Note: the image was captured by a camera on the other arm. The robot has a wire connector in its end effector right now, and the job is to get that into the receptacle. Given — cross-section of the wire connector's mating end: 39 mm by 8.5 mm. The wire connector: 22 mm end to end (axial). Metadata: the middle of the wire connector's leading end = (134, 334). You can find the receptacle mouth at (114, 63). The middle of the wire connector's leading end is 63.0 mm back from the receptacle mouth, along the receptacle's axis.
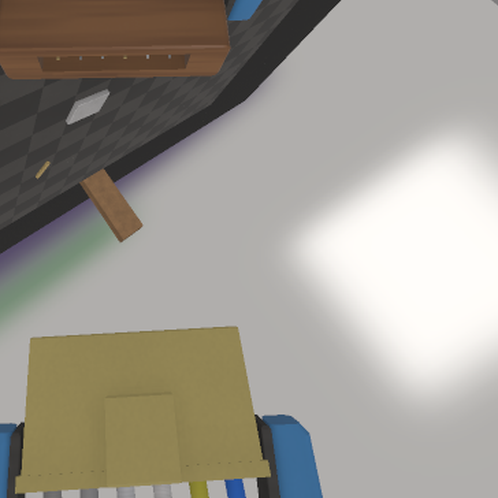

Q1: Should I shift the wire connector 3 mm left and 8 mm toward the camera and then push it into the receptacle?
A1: No. That move goes the wrong way. Tilt the wire connector's rear end 14° away from the camera, pivoting on its leading end. Shift the wire connector 3 mm left and 8 mm away from the camera. Then guide it straight in.
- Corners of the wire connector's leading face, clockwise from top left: (30, 337), (237, 325), (228, 332), (37, 343)
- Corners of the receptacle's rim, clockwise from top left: (37, 56), (190, 54), (185, 69), (42, 71)
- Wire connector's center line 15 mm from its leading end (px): (139, 432)
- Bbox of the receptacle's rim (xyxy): [37, 54, 190, 71]
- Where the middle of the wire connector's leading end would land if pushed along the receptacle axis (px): (125, 48)
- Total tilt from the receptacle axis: 14°
